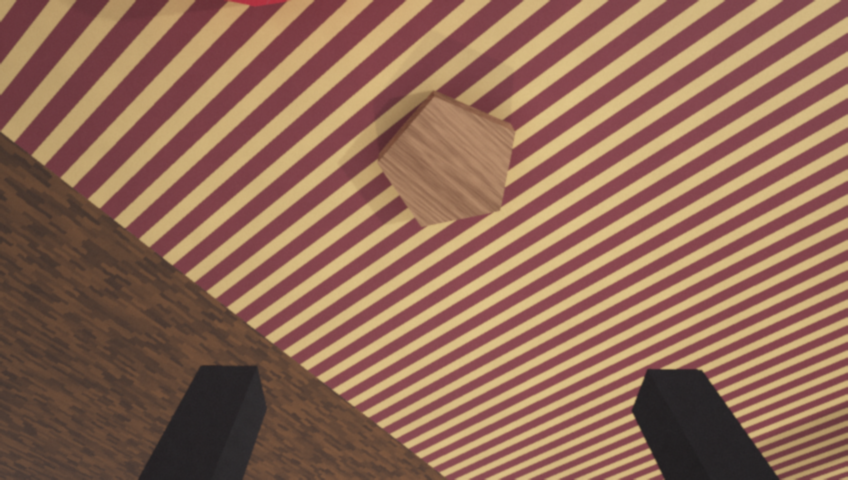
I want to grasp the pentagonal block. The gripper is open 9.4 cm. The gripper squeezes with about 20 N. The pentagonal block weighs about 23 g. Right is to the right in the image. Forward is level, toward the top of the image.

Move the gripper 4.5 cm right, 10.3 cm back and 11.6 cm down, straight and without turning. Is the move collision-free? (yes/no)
yes

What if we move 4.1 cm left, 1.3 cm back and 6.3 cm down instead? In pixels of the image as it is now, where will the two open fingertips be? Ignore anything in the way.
(209, 278) and (454, 281)

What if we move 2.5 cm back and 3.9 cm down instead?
(309, 345) and (574, 347)

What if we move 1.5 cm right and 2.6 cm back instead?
(333, 448) and (665, 449)

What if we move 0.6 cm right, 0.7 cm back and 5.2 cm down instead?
(328, 283) and (590, 286)

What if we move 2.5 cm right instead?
(363, 382) and (733, 385)
